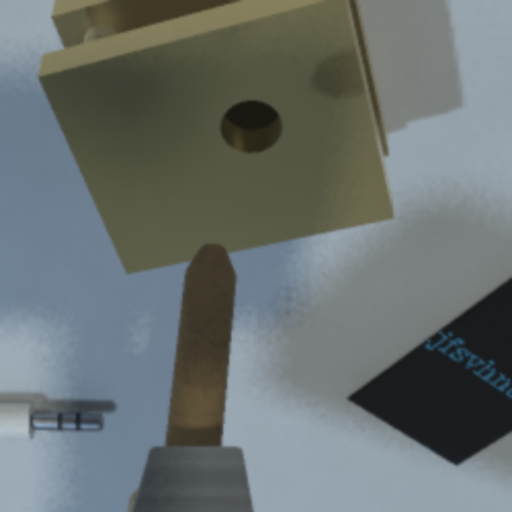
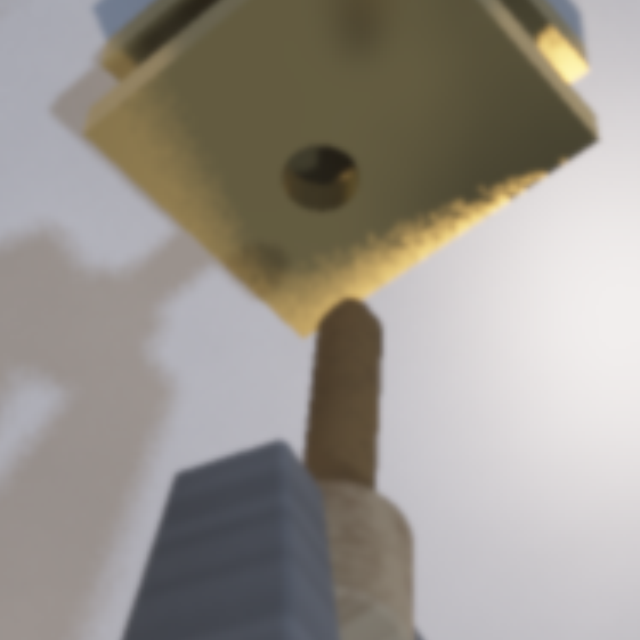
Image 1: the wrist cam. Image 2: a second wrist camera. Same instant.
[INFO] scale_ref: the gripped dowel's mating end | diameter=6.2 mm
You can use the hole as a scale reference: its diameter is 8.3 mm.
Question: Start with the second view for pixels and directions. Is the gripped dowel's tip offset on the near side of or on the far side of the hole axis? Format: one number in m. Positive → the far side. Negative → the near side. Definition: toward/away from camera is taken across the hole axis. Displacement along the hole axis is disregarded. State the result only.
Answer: -0.002
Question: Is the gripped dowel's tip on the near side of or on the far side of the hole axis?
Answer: Near side
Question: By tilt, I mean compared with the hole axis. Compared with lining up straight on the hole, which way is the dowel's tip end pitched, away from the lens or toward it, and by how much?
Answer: Away from the lens, 7°
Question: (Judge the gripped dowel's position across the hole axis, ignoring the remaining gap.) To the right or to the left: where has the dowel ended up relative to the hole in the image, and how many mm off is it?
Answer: To the right, 4 mm
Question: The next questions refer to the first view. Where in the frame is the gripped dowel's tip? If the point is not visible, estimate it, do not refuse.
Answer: (213, 253)
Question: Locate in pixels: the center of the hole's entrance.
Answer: (251, 127)
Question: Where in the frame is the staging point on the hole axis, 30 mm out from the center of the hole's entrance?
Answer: (245, 278)
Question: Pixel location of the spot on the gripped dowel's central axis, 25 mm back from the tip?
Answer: (195, 422)
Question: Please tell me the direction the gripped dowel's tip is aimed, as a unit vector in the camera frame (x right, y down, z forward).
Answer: [0.11, -0.85, 0.51]
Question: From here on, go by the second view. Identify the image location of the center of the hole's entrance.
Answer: (320, 178)
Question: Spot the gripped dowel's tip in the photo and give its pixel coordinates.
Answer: (351, 313)
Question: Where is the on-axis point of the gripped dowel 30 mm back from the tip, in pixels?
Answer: (337, 499)
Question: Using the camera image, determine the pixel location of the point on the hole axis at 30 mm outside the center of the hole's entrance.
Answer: (309, 355)
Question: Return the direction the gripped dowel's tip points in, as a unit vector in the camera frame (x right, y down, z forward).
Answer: [0.09, -0.59, 0.80]
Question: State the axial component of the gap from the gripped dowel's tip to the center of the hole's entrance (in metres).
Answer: 0.026 m
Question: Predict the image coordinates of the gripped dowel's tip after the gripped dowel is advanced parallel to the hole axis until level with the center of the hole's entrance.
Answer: (356, 165)
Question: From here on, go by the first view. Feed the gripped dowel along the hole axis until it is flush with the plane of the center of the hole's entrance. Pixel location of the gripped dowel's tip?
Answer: (220, 126)
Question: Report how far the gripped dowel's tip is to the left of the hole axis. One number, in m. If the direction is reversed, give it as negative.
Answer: 0.004
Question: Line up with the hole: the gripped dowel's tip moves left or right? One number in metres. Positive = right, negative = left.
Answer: 0.004
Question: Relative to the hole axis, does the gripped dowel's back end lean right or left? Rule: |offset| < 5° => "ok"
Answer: ok
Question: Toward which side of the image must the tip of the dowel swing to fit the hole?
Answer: Left
